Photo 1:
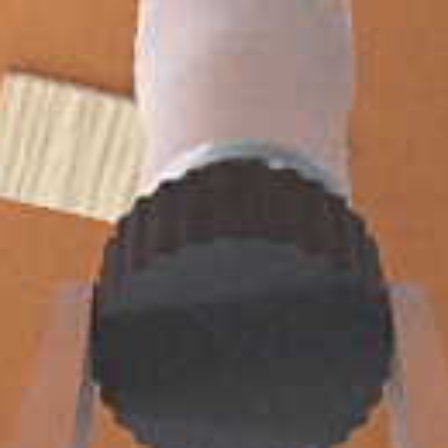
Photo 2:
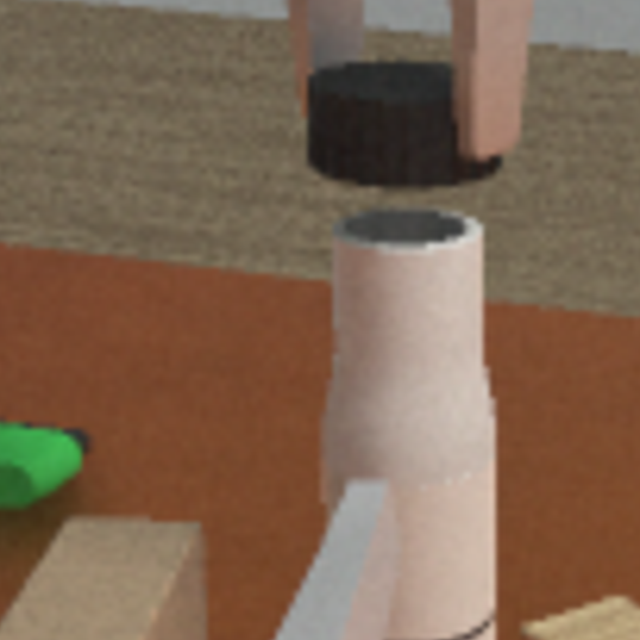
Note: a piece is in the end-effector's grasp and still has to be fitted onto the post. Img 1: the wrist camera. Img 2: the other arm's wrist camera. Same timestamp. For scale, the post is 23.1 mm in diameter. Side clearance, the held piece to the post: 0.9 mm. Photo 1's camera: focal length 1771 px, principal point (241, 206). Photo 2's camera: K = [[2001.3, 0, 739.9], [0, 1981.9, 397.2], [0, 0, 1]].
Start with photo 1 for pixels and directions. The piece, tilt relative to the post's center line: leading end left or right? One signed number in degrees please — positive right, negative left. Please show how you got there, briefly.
Leading end at (240, 281)
10 mm back along its center line: (241, 341)
If it were straight, that would be at (240, 341)
The difference has a component of 0.2 px right
At about 10.21 px/mm, that's 0.2 / 10.21 = 0.0 mm
Its tail end leans asin(0.0 / 10) = 0° that way
Answer: 0
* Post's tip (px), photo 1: (245, 230)
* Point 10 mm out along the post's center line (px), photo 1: (246, 285)
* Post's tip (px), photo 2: (407, 226)
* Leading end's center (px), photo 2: (406, 164)
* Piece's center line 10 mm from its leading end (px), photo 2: (405, 100)
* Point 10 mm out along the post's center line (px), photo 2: (406, 164)
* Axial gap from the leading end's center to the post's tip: 10.3 mm
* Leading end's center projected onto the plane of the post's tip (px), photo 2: (406, 228)
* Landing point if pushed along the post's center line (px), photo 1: (240, 226)
